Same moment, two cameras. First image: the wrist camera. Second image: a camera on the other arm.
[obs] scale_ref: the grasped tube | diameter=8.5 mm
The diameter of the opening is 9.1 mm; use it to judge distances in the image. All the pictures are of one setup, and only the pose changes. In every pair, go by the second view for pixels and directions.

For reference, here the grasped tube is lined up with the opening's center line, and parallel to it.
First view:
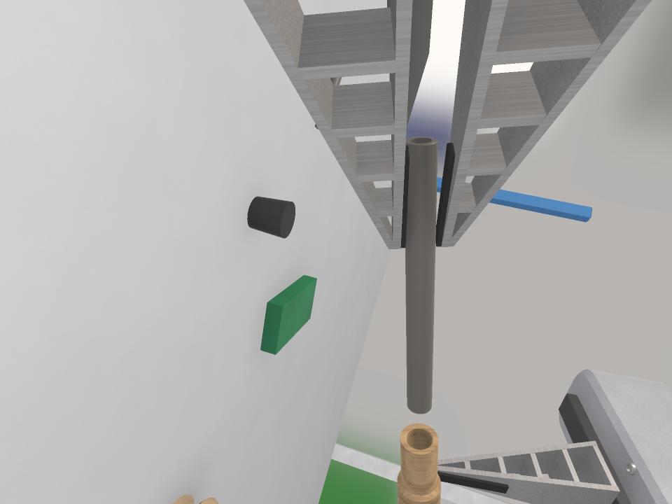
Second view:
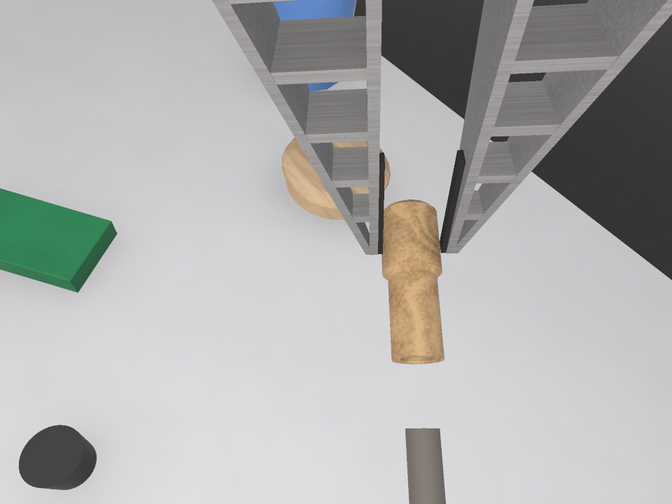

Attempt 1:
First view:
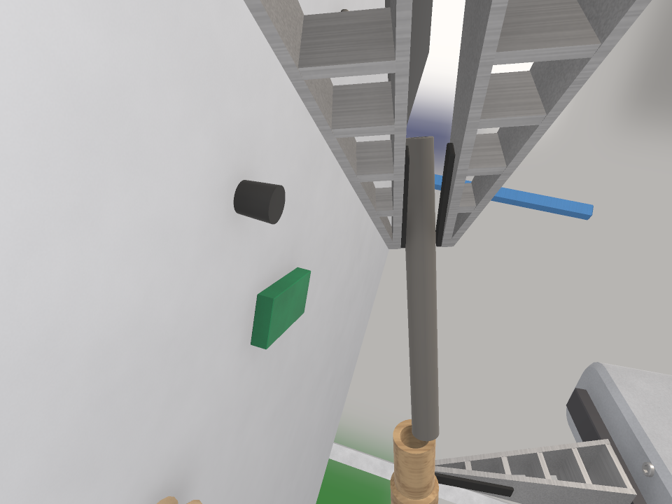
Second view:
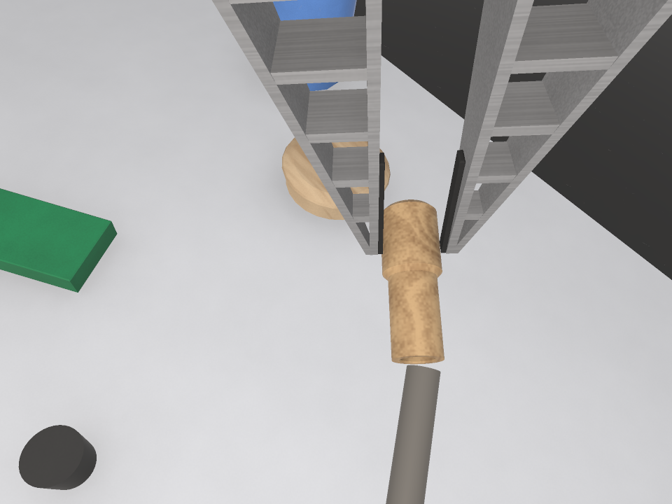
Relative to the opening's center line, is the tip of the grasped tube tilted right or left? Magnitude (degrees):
Right, 12 degrees
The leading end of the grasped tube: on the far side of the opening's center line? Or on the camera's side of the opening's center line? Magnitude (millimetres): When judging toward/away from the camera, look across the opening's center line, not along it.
Camera's side, 3.4 mm
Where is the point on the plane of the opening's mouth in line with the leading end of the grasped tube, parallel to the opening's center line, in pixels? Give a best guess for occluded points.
[422, 357]
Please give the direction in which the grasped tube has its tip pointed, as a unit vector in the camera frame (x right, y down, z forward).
[0.21, -0.92, 0.34]
